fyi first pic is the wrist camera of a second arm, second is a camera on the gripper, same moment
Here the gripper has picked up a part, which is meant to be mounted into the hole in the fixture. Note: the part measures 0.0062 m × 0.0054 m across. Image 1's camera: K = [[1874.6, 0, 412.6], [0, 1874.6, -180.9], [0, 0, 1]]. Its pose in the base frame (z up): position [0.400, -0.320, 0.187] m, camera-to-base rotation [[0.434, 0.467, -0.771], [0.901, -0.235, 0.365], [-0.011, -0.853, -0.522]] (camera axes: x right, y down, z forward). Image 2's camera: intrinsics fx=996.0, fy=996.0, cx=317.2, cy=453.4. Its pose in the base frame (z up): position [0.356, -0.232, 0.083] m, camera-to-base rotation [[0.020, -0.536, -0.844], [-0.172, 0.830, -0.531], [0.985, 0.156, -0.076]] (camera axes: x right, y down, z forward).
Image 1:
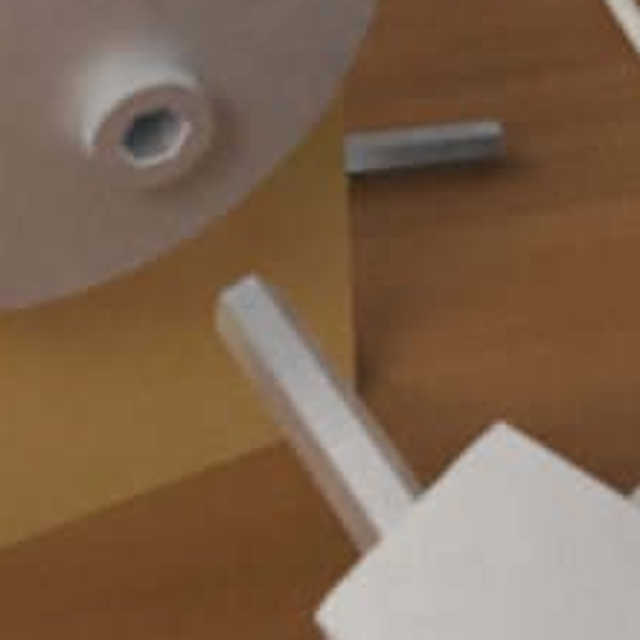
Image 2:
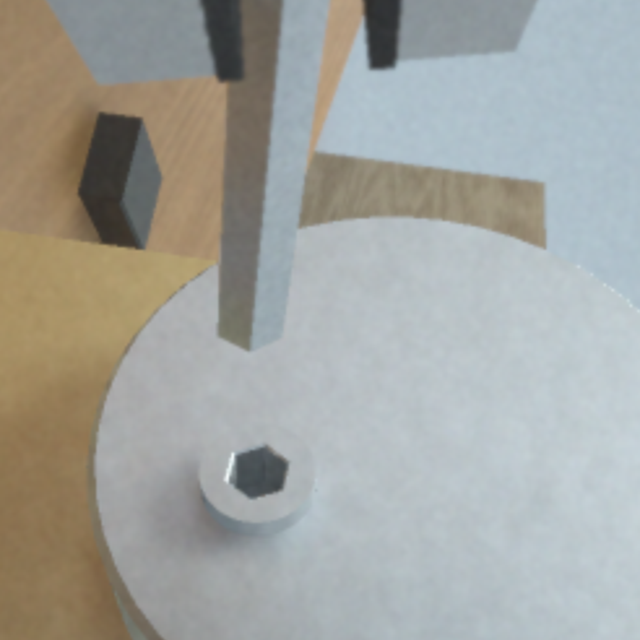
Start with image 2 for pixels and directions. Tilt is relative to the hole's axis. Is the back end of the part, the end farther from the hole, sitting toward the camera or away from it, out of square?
Toward the camera
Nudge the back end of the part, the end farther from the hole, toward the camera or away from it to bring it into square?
Away from it
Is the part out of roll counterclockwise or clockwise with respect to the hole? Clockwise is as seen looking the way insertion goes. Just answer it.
counterclockwise
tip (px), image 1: (245, 303)
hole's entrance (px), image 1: (153, 136)
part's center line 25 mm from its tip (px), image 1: (378, 498)
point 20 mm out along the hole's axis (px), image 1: (229, 275)
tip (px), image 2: (249, 324)
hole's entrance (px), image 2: (257, 471)
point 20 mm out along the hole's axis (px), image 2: (250, 351)
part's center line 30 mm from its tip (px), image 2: (277, 16)
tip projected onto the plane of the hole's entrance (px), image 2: (257, 471)
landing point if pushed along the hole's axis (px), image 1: (153, 136)
